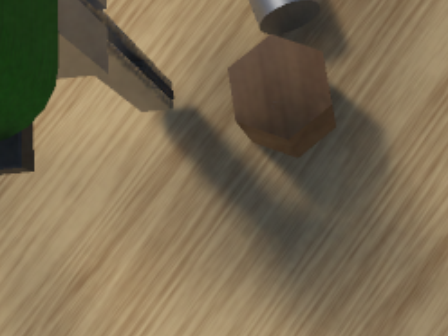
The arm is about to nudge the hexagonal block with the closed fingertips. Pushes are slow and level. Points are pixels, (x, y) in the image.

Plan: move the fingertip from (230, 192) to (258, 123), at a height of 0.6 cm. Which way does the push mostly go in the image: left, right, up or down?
up

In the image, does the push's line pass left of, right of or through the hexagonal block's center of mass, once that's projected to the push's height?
Left of it

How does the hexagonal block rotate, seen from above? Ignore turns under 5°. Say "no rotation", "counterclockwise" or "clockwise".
clockwise
